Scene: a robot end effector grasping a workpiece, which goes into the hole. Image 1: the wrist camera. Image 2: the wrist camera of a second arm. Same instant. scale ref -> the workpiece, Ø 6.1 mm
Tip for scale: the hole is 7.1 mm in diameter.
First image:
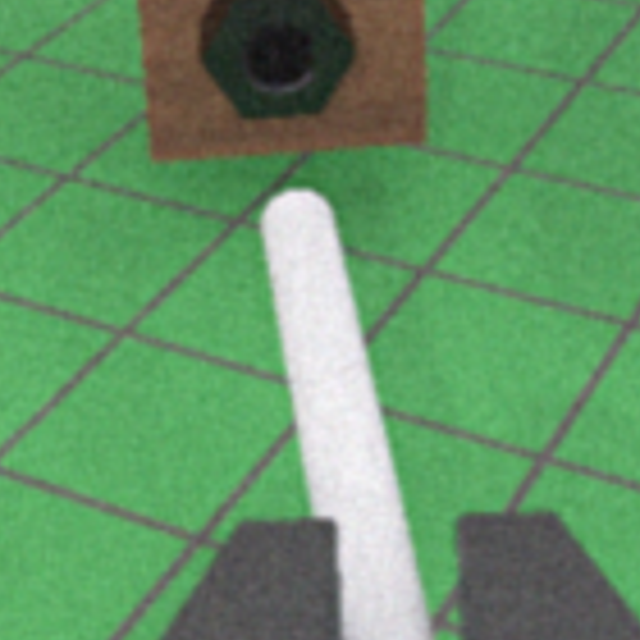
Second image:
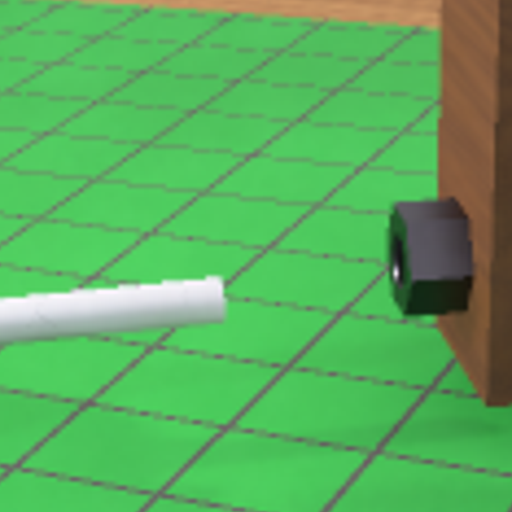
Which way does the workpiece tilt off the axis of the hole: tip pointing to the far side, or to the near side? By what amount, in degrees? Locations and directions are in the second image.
3 degrees to the far side
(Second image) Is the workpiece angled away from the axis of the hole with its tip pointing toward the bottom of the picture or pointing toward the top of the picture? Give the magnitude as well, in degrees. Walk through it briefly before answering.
Tip at (220, 300)
20 mm back along its center line: (72, 315)
If it were straight, that would be at (71, 313)
The difference has a component of 2.2 px toward the bottom of the picture
At about 7.53 px/mm, that's 2.2 / 7.53 = 0.3 mm
Its tail end leans asin(0.3 / 20) = 1° that way, so its tip points toward the top of the picture
Answer: 1 degree up
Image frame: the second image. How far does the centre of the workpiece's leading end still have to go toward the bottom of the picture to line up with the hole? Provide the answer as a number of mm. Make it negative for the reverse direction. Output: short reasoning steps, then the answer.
Tip at (220, 300), hole at (398, 260)
Gap along the axis ≈ 24.1 mm
Pushed straight in, it lands at (398, 285)
Its miss has a component of 25.4 px toward the bottom of the picture
Scale that way ≈ 7.49 px/mm
Offset = 25.4 / 7.49 = 3.4 mm
Answer: -3.4
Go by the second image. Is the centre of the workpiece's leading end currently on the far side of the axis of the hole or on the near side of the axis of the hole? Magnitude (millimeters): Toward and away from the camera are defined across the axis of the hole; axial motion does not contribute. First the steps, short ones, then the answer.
The second image: tip at (220, 300), hole at (398, 260)
The first image: tip at (297, 222), hole at (279, 58)
Let g be the gap along the axis, d the offset away from the second image's camera, and s the offset downward in the second image
s ≈ 3.4 mm
In the second image it looks 23.8 mm out along the axis: 0.98 g + 0.2 d = 23.8
In the first image it looks -0.2 mm across the axis (right is positive): -0.95 d + 0.32 s = -0.2
Solving: g = 24.0 mm, d = 1.4 mm
Answer: 1.4 mm to the far side
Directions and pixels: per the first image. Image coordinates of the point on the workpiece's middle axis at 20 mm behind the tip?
(325, 357)
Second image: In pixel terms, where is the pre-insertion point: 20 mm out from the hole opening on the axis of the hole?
(250, 272)
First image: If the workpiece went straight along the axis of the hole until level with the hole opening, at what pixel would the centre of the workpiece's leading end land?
(281, 90)
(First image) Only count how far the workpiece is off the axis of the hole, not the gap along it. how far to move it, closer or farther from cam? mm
closer, 3.6 mm
